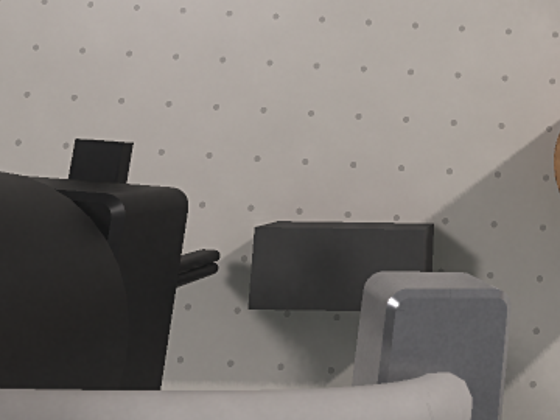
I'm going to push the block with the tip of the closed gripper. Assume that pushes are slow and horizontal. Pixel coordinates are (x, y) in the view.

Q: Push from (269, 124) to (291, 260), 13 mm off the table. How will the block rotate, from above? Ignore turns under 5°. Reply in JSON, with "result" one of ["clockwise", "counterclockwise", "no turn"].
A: {"result": "counterclockwise"}
